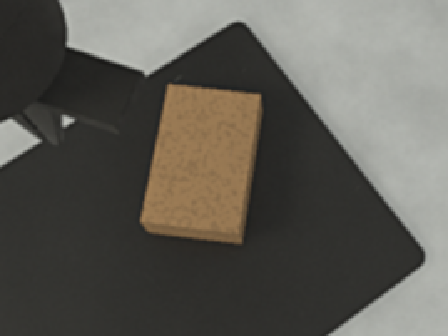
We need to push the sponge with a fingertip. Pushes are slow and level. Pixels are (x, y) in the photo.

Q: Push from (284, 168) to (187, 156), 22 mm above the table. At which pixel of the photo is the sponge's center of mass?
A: (204, 163)

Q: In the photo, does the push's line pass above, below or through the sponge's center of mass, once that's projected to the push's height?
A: Through it

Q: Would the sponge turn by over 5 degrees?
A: No.
